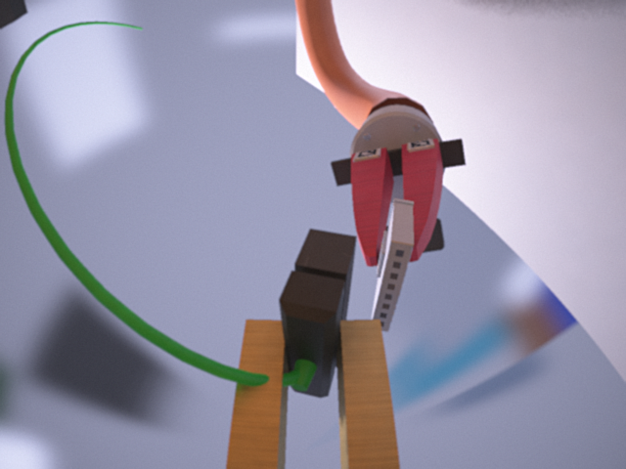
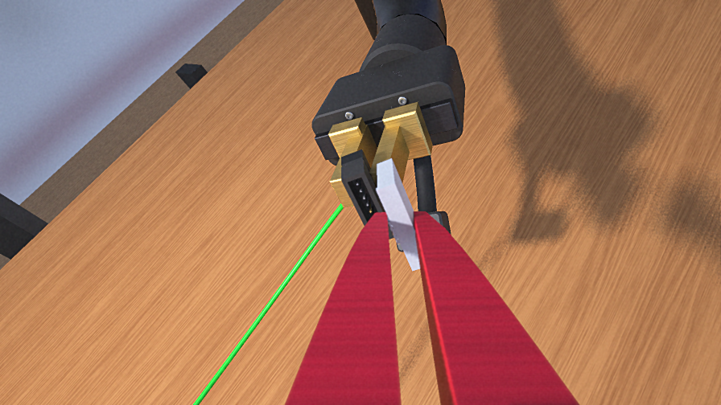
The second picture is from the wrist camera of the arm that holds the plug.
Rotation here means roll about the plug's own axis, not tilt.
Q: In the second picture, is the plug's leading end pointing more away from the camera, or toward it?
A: Away
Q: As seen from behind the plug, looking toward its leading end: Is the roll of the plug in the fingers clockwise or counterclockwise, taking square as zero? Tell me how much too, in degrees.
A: Counterclockwise, 20.5°
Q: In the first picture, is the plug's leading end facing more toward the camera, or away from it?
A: Toward
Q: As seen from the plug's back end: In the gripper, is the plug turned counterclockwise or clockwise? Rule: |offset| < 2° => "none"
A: Counterclockwise
